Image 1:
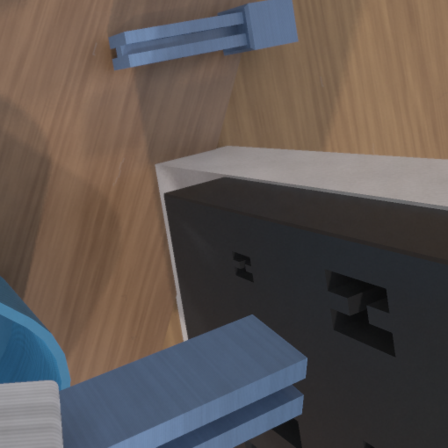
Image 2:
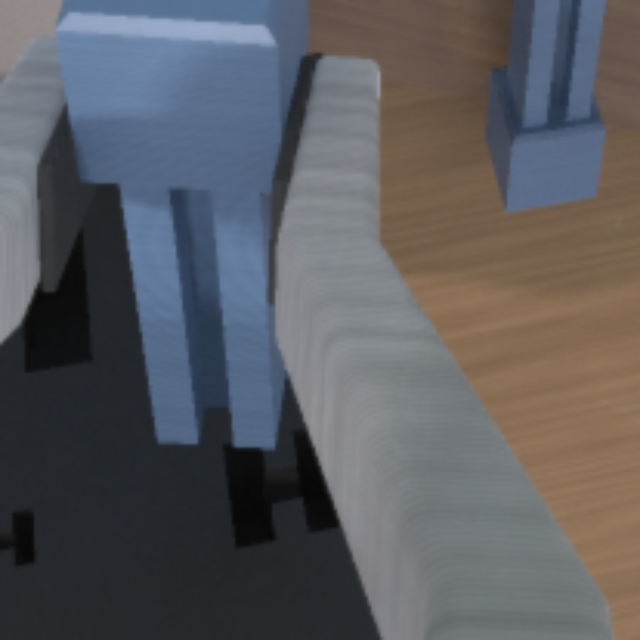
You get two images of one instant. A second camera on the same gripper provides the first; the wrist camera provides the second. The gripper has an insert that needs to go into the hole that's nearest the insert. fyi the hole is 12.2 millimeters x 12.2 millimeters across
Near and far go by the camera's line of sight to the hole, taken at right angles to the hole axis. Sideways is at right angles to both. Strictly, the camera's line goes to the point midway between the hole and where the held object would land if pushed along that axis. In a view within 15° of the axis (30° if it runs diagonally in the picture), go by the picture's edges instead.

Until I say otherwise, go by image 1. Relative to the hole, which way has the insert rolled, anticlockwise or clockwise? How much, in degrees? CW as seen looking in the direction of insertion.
Clockwise, 16°

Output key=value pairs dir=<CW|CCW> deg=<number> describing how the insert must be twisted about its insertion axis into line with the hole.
dir=CCW deg=16
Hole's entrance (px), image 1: (358, 310)
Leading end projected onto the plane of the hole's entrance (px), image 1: (347, 333)
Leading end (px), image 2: (225, 391)
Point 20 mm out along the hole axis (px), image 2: (280, 389)
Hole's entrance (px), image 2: (284, 484)
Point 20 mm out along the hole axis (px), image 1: (268, 345)

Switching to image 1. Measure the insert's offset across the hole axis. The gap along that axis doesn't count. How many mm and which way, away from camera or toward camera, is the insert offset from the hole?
5.6 mm away from the camera.

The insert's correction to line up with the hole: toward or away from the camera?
Toward
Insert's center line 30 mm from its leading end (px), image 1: (129, 427)
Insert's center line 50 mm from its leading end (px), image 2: (199, 100)
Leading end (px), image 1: (276, 362)

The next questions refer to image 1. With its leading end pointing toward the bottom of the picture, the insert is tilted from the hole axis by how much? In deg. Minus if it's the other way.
-1

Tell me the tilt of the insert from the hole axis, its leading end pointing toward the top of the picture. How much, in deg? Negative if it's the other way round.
1
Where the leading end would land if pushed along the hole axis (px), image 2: (231, 469)

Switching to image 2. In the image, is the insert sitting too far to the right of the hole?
No
